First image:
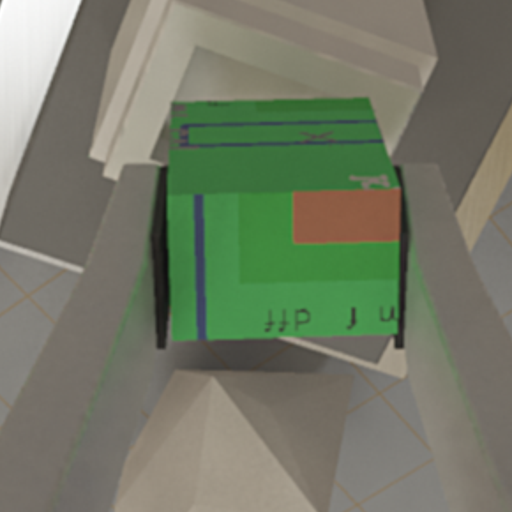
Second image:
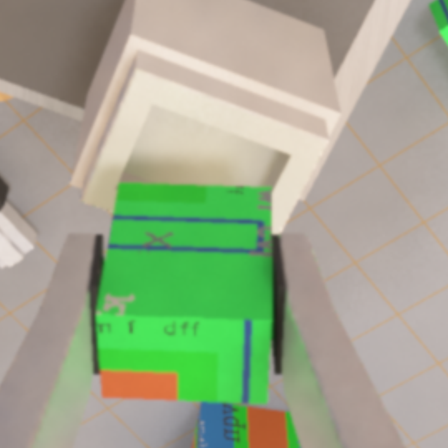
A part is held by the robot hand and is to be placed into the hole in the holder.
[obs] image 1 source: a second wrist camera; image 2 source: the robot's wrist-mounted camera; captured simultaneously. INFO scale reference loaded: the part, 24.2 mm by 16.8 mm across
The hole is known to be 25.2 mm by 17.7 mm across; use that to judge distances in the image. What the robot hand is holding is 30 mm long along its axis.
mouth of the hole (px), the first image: (261, 134)
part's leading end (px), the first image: (270, 163)
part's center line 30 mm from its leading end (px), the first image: (284, 265)
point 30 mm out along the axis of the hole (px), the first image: (262, 252)
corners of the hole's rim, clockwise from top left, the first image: (195, 45), (375, 109), (323, 219), (148, 159)
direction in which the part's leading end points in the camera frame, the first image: [-0.06, -0.32, 0.94]
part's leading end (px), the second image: (195, 225)
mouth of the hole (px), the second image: (202, 172)
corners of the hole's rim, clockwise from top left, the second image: (152, 103), (291, 154), (249, 236), (115, 189)
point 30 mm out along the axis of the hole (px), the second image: (201, 273)
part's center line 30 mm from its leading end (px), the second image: (184, 359)
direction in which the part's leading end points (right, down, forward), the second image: [0.06, -0.61, 0.79]
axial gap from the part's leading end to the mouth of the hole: 12.9 mm
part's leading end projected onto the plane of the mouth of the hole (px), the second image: (195, 185)
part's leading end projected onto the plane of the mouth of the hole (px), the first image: (269, 117)

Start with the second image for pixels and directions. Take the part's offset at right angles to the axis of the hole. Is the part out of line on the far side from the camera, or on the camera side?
On the far side from the camera, 2.5 mm.

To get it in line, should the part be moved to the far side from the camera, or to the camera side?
To the camera side, 2.5 mm.

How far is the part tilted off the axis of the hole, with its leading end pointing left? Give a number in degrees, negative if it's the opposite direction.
-2

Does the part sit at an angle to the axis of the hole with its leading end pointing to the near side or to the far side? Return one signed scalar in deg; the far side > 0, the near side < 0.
-7

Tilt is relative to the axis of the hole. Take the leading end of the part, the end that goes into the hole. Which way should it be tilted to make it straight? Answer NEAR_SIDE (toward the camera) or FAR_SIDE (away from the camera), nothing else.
FAR_SIDE

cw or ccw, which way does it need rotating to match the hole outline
cw

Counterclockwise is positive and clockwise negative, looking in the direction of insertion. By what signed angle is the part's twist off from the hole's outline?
+22°

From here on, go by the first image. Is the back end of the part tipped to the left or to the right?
right

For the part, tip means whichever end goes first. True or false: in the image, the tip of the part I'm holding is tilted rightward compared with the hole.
False
